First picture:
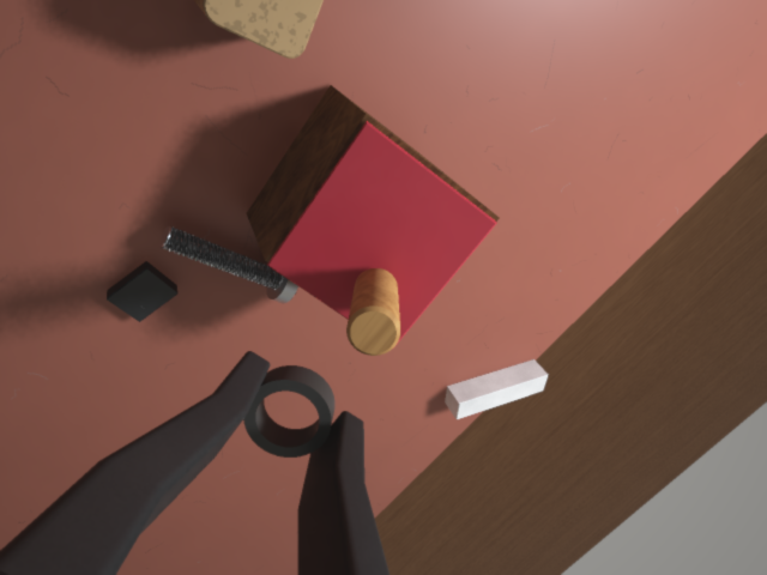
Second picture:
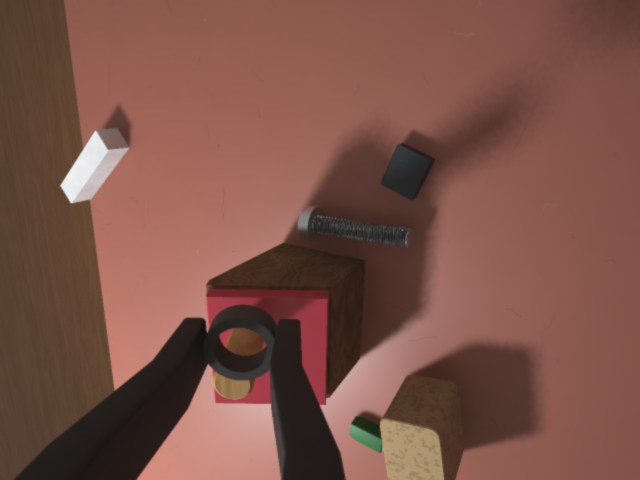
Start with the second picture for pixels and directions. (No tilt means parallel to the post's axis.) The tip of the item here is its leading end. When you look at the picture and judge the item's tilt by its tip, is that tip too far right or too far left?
The tip is too far left.

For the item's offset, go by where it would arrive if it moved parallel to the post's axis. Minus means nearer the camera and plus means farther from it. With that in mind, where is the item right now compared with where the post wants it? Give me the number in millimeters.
-34.3 mm

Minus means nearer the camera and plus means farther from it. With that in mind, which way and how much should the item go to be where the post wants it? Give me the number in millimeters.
+34.3 mm

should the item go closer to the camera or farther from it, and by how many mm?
farther from the camera, 34.3 mm
